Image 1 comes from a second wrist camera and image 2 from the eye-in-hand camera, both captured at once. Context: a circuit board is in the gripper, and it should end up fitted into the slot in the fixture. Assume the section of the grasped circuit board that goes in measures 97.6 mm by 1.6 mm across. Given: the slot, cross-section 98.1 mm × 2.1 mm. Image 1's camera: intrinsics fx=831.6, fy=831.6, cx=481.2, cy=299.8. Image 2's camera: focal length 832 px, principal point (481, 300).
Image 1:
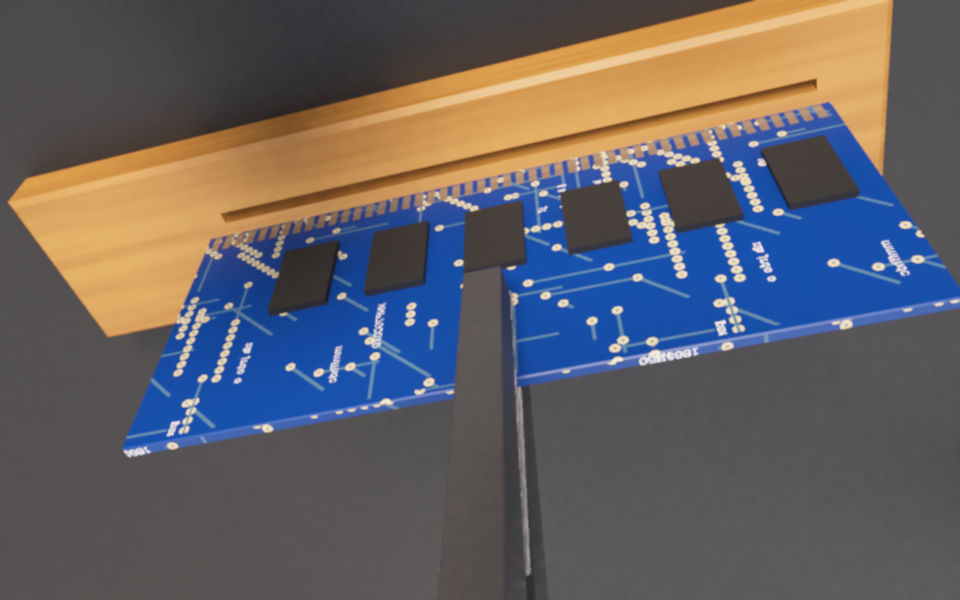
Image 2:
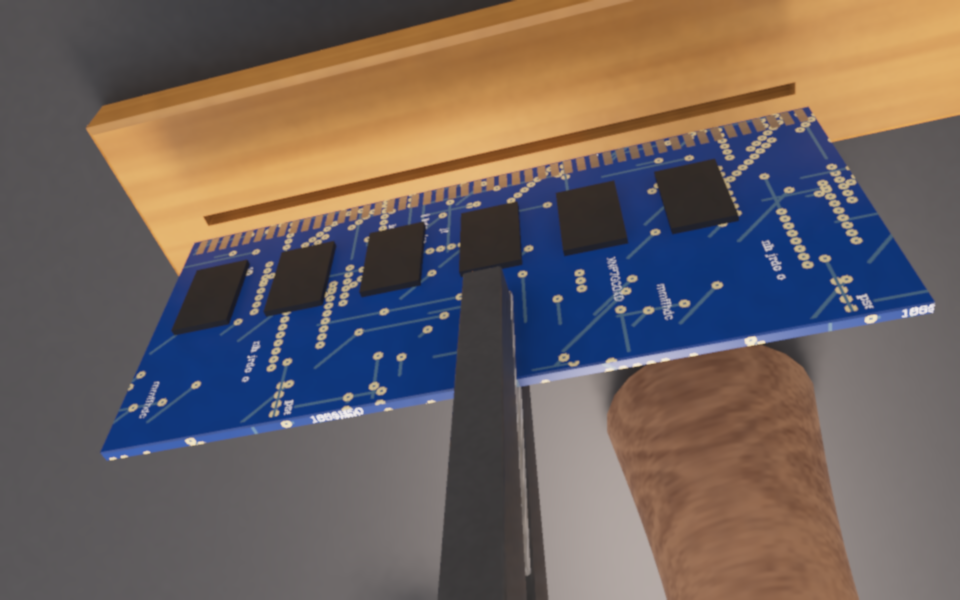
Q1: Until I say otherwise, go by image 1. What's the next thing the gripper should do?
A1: It's lined up and straight, so slide it straight in.
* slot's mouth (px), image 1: (502, 155)
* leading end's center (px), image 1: (502, 178)
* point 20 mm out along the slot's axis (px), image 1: (505, 226)
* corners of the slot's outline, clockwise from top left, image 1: (231, 210), (802, 81), (802, 93), (237, 220)
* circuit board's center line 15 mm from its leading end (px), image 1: (504, 234)
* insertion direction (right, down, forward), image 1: [0.00, -0.64, 0.77]
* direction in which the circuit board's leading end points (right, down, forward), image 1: [0.00, -0.64, 0.77]
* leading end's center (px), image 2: (483, 182)
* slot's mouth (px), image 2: (483, 158)
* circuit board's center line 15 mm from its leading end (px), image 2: (484, 238)
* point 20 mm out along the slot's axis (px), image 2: (483, 230)
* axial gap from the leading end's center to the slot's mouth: 7.0 mm
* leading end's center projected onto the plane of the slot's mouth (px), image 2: (483, 159)
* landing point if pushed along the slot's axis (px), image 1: (501, 154)
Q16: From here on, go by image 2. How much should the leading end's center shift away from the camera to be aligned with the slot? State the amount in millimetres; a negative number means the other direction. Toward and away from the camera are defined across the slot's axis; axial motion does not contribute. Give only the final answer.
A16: -0.1
